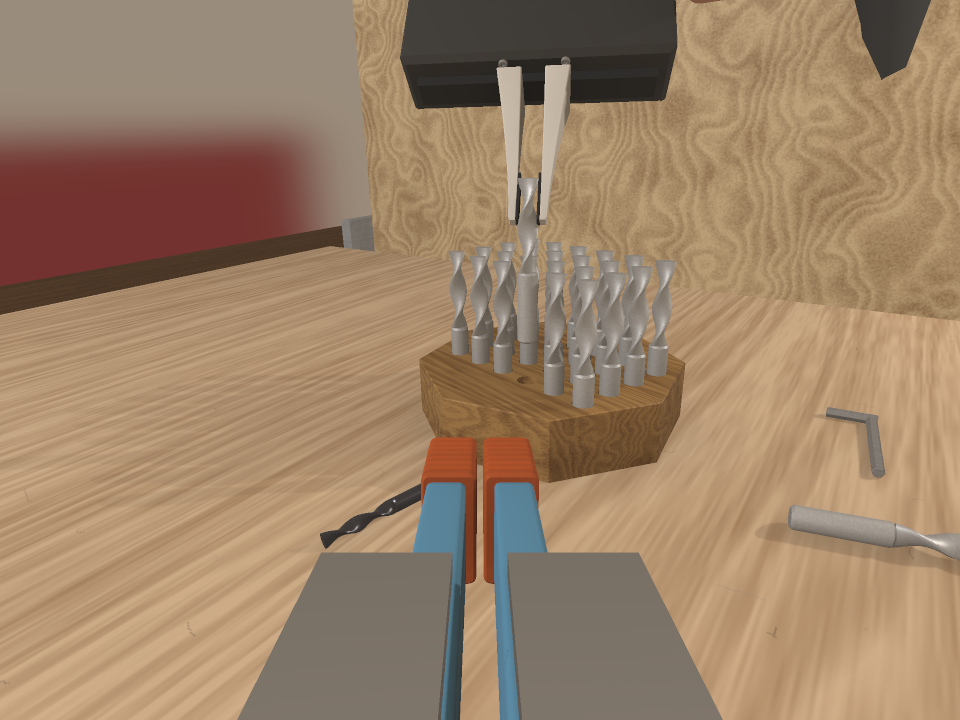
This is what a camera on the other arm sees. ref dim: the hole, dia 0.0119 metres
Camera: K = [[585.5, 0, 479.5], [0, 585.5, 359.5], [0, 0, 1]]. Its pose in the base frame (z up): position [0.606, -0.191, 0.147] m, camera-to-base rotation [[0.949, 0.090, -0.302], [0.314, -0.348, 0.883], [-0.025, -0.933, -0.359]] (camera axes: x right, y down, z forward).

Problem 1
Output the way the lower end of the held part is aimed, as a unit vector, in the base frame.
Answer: [0.00, 0.00, -1.00]
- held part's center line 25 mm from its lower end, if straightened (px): [527, 298]
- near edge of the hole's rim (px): [527, 384]
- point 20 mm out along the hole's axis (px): [527, 347]

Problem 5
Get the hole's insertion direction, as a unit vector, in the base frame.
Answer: [0.00, 0.00, -1.00]
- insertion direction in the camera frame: [0.03, 0.93, 0.36]
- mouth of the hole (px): [527, 380]

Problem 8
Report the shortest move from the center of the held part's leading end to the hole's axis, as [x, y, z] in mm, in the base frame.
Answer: [0.0, 0.1, 0.0]
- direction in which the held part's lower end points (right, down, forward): [0.03, 0.93, 0.36]
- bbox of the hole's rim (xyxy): [516, 376, 537, 384]
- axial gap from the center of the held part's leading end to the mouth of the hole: 23.8 mm

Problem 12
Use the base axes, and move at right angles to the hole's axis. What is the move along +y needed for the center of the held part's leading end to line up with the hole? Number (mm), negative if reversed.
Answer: +0.1
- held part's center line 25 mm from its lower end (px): [527, 298]
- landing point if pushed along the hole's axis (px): [527, 380]
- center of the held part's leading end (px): [527, 341]
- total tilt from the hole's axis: 0 deg
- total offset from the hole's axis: 0.1 mm
